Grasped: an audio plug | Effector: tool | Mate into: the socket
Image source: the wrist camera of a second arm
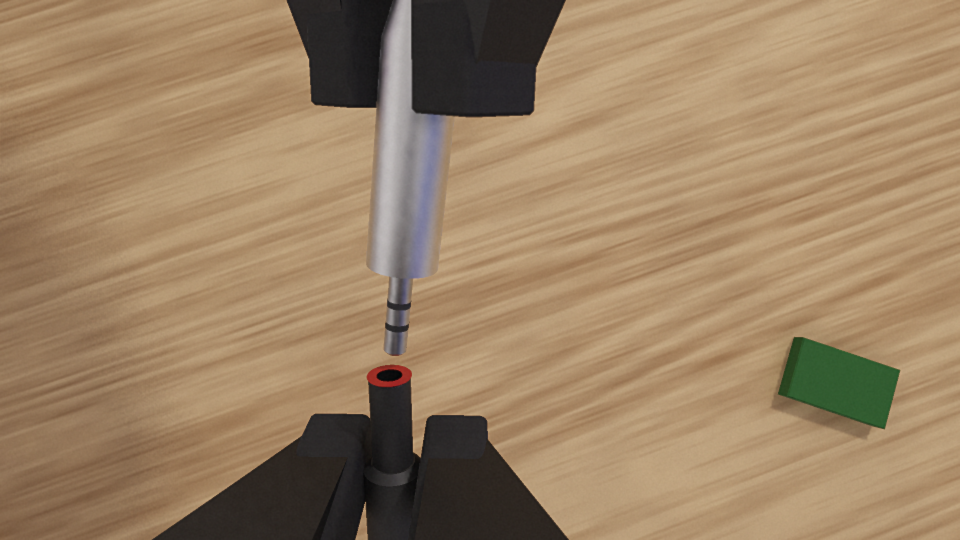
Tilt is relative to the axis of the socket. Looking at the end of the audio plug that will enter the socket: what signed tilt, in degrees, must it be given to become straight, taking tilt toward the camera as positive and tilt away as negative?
2°
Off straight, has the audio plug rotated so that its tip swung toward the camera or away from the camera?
Away from the camera
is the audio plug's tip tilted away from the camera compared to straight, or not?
yes
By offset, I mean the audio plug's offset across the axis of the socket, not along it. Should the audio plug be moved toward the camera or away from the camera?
toward the camera
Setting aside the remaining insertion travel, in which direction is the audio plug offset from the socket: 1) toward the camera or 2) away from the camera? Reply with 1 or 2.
2
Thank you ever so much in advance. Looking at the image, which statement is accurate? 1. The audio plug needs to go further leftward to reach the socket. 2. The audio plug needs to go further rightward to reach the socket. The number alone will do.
1
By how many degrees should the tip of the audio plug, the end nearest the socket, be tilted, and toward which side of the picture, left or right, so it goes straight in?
6° to the right
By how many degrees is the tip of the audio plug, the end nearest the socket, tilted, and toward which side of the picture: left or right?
6° to the left
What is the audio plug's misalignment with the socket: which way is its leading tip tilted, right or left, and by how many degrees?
Left, 6 degrees
